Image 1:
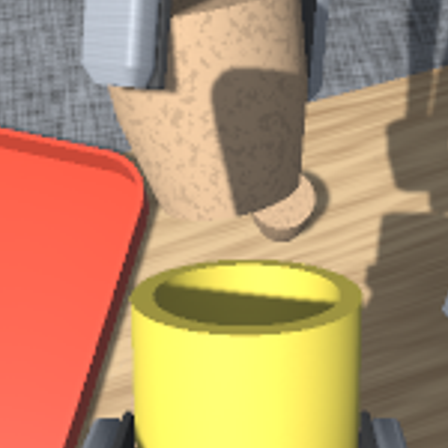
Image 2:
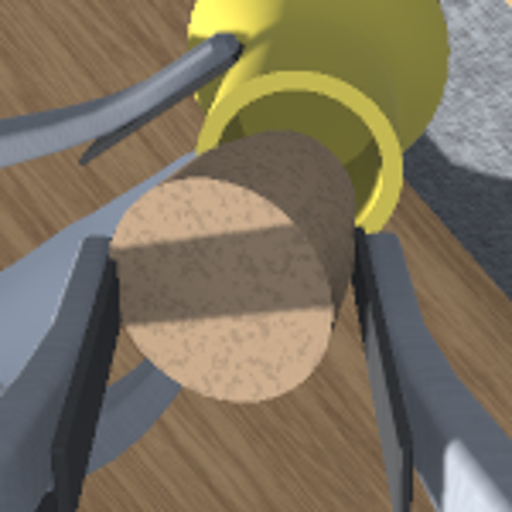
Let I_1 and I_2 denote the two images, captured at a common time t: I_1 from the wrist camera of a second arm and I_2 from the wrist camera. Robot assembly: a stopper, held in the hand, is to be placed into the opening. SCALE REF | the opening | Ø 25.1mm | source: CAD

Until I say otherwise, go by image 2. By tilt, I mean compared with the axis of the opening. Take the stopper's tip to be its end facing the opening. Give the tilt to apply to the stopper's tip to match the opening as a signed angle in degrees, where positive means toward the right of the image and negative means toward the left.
-13°
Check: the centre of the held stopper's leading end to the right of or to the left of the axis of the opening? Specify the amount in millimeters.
1 mm left
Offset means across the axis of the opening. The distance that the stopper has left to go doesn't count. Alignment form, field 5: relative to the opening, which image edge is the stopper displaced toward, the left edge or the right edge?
Left edge
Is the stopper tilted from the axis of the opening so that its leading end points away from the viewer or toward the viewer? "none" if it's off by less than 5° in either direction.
none
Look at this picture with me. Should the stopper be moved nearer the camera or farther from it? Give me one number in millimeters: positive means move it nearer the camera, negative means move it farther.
-2 mm
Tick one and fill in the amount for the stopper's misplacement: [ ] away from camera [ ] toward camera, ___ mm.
Toward camera, 2 mm
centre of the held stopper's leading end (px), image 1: (230, 191)
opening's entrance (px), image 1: (247, 291)
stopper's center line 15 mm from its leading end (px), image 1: (209, 81)
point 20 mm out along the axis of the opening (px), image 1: (246, 144)
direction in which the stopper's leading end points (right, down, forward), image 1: [0.16, 0.93, 0.34]
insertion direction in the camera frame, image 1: [0.00, 0.98, 0.18]
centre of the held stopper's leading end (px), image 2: (287, 196)
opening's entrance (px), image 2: (297, 168)
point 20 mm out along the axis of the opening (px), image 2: (286, 237)
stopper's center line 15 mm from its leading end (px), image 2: (248, 248)
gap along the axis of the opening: 14 mm
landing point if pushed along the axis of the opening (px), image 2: (294, 153)
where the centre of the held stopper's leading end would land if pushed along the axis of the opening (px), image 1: (231, 289)
